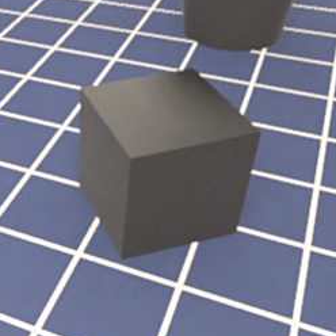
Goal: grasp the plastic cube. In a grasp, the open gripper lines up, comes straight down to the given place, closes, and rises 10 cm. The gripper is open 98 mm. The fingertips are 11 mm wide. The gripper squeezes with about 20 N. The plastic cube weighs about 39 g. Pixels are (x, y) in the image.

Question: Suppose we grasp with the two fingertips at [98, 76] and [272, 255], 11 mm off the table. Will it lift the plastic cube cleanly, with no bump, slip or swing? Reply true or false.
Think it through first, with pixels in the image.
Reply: Way in: clear.
The fingers overlap it by 24 mm from their tips.
Width at the pads: 35 mm
Once gripped, the pads press on it head-on.
Weight: about 39 g
Center of mass: [158, 160], 11 mm horizontally from the middle of where it's gripped
The pads can hold that.
Answer: true
